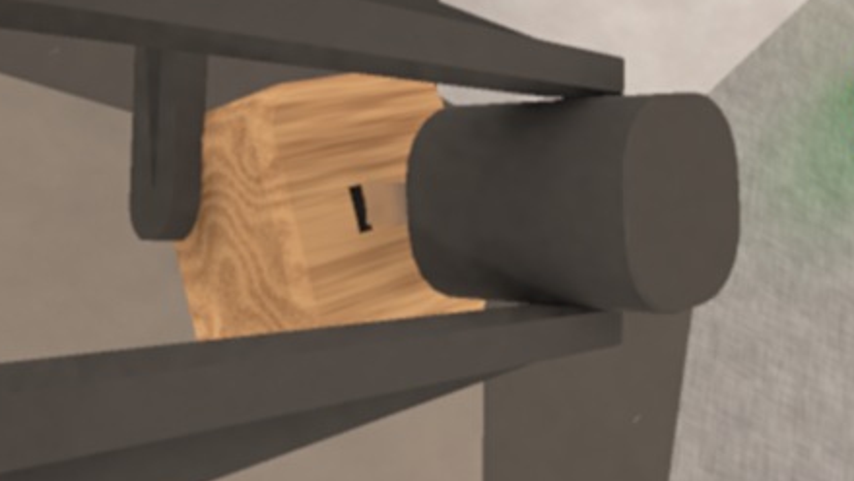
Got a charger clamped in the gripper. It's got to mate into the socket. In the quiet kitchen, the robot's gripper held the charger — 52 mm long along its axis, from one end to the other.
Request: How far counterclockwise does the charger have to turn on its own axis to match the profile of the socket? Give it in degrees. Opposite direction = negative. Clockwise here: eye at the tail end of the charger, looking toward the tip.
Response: 5.5

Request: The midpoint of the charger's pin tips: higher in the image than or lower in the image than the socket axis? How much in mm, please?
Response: Higher, 0.1 mm

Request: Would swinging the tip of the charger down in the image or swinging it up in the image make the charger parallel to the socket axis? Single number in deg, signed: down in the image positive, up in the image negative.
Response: 9.8

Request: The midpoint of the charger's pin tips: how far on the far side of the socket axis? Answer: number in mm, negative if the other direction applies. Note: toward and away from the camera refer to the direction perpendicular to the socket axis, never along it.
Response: 0.0

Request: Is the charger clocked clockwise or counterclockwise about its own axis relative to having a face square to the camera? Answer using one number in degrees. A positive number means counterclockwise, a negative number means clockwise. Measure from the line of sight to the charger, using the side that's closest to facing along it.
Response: 5.8

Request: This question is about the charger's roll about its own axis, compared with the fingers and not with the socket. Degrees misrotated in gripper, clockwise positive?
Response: -5.8°

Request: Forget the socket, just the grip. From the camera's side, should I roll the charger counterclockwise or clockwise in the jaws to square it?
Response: clockwise

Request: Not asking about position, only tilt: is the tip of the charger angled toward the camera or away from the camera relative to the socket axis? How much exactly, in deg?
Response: Toward, 5.2 deg

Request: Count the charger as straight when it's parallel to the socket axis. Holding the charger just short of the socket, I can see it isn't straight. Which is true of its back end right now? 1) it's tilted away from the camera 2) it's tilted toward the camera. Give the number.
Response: 1

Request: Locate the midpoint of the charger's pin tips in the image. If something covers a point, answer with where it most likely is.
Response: (397, 198)

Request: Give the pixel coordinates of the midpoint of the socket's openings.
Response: (392, 200)

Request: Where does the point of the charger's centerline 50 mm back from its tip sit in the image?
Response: (676, 200)

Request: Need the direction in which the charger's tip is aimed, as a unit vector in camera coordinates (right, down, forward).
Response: [-0.80, 0.02, 0.59]

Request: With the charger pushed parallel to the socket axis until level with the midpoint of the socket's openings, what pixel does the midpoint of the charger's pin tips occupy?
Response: (391, 199)

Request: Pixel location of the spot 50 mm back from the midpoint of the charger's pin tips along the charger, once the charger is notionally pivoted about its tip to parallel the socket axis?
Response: (646, 140)
